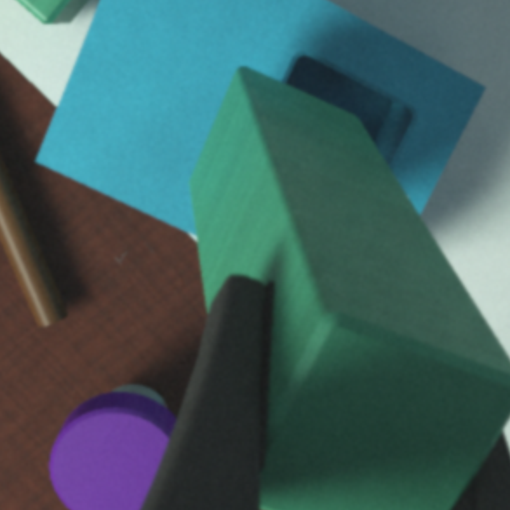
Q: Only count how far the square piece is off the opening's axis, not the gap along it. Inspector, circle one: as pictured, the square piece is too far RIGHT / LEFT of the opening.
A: Left
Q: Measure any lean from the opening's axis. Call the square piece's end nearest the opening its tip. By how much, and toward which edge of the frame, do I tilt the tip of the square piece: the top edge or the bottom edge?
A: 11° toward the bottom edge
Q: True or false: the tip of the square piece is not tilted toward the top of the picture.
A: False
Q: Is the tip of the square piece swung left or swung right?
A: It's swung left.
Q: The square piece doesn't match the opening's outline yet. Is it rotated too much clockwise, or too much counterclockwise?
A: It's rotated too much counterclockwise.
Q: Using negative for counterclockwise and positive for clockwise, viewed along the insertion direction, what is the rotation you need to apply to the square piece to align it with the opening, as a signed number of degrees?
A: +2°
